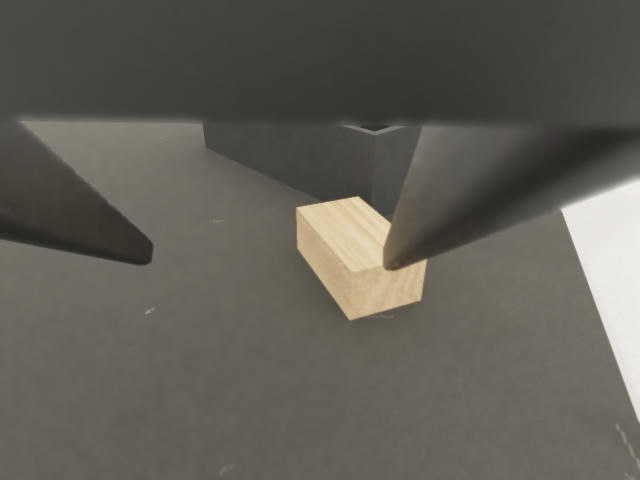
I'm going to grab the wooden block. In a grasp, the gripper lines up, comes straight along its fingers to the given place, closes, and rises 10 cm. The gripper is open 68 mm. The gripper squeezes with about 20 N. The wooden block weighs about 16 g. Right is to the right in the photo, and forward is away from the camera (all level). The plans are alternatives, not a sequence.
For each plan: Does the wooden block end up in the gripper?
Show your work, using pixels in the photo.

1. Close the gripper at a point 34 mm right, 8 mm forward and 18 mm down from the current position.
Open fingertips: [272, 286] and [478, 291]
Their height above the table: 10 mm
Way in: clear.
The fingers overlap it by 9 mm from their tips.
They meet a corner or a slope.
That's too steep for friction to hold.
Answer: No.

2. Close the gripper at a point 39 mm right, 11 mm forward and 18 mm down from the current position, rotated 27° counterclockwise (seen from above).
Open fingertips: [295, 312] and [468, 262]
Their height above the table: 10 mm
Way in: clear.
The fingers overlap it by 6 mm from their tips.
Width at the pads: 27 mm
Once gripped, the pads press on it head-on.
Weight: about 16 g
Center of mass: [354, 250]
The pads can hold that.
Answer: Yes.

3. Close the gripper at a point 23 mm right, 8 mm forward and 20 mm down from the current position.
Open fingertips: [241, 289] and [446, 294]
Their height above the table: 9 mm
Way in: clear.
The fingers overlap it by 9 mm from their tips.
They only catch its edge, so the first finger pushes it aside.
Answer: No.

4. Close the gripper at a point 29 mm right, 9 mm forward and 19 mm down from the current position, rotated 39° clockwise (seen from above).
Open fingertips: [287, 254] and [455, 335]
Their height above the table: 9 mm
Way in: clear.
The fingers overlap it by 11 mm from their tips.
They meet a corner or a slope.
That's too steep for friction to hold.
Answer: No.

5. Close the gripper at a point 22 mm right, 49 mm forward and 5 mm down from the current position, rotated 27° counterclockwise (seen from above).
Open fingertips: [252, 217] and [406, 187]
Their height above the table: 23 mm
Way in: clear.
Between the pads: nothing. They close 1 mm short of it.
Answer: No.

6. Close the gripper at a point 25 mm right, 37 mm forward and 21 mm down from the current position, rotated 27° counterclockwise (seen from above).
Open fingertips: [260, 271] and [414, 233]
Their height above the table: 7 mm
Way in: clear.
The fingers overlap it by 21 mm from their tips.
Width at the pads: 28 mm
Once gripped, the pads press on it head-on.
Weight: about 16 g
Center of mass: [354, 250]
The pads can hold that.
Answer: Yes.
